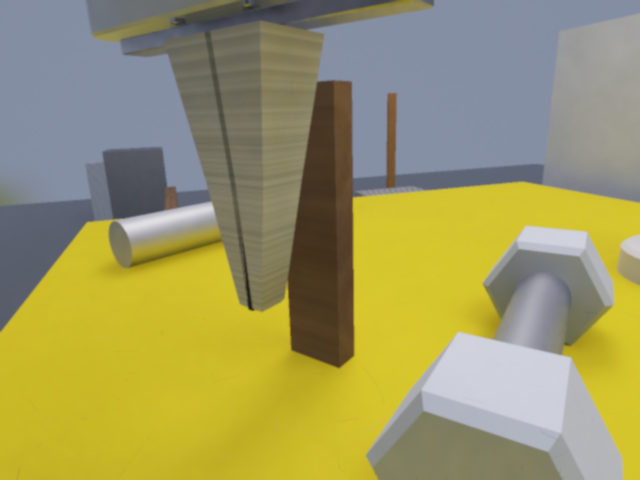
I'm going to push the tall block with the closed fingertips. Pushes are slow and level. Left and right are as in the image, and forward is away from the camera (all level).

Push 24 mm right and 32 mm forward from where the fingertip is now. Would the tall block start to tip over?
Yes.
